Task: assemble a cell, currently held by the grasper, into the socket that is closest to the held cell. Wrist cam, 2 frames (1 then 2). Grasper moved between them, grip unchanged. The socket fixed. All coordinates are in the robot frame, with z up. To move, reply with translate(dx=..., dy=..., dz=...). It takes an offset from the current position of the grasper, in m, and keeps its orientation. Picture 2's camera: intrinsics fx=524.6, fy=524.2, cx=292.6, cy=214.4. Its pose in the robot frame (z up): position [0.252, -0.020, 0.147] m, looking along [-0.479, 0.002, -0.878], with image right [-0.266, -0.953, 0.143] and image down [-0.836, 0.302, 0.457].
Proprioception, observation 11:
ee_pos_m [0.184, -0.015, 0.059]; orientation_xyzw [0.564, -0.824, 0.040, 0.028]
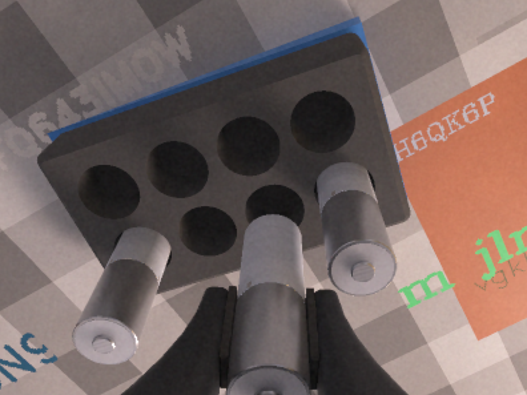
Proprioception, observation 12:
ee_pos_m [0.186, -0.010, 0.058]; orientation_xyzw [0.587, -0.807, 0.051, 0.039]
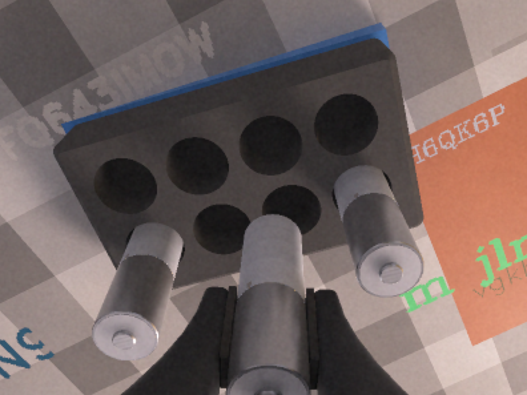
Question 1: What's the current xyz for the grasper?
[0.186, -0.010, 0.058]

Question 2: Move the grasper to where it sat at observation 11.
translate(dx=-0.002, dy=-0.005, dz=0.001)

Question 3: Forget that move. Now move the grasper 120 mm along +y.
translate(dx=0.000, dy=0.120, dz=0.000)
